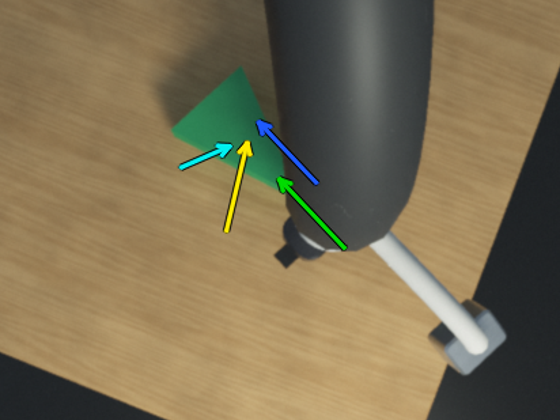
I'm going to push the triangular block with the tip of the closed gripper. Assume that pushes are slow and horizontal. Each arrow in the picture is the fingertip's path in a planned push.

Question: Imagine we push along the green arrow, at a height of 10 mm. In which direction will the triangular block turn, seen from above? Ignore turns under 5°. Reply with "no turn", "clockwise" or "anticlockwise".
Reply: no turn
